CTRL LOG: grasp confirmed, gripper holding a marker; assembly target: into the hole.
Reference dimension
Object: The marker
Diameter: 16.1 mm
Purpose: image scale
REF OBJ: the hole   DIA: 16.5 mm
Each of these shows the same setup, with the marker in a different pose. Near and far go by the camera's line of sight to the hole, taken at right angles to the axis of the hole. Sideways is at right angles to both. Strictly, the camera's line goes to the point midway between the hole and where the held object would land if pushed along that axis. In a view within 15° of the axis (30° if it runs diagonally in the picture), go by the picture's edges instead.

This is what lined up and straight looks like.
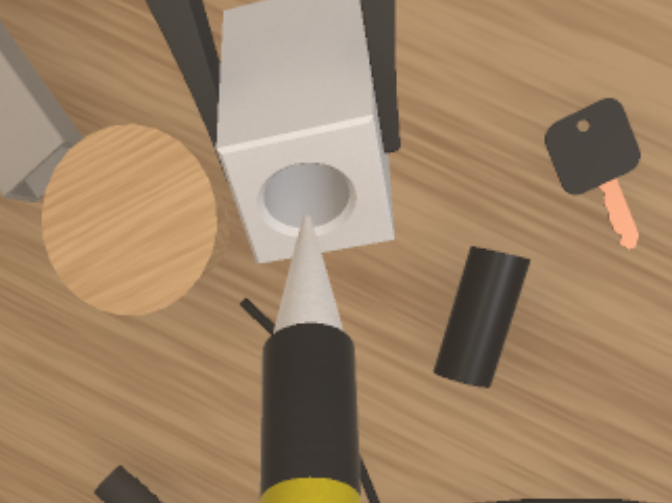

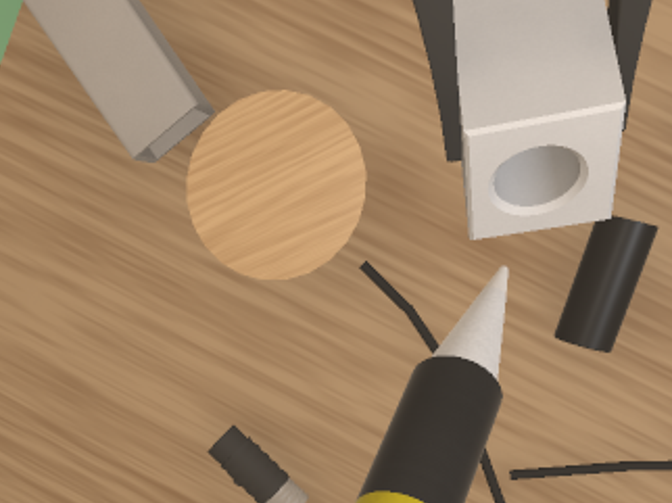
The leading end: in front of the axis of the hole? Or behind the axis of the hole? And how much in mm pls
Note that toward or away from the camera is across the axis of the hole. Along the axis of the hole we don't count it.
in front, 3.3 mm
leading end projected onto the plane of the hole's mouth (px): [493, 180]
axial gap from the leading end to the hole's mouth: 22.6 mm

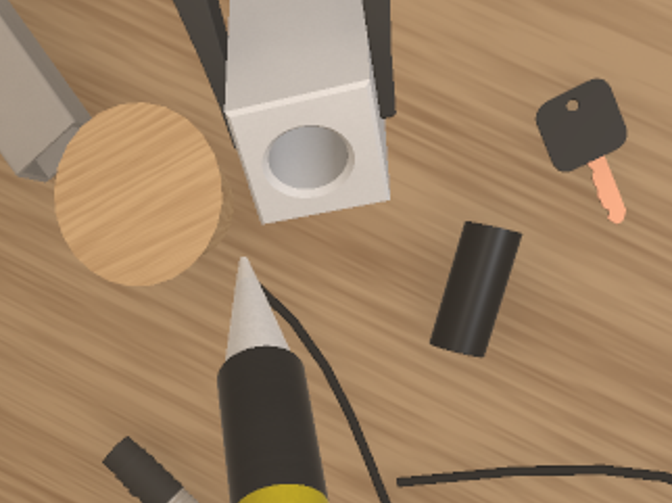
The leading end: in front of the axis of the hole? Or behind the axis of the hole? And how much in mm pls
behind, 3.8 mm
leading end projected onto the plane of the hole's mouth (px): [246, 178]
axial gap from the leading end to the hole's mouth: 22.9 mm
